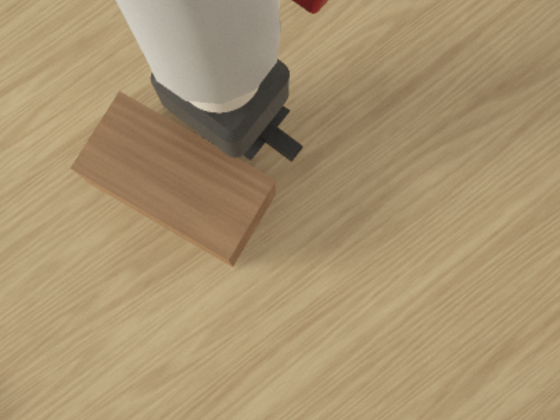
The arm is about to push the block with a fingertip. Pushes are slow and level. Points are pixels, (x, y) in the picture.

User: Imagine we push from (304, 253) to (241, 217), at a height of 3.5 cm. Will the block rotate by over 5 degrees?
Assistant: No
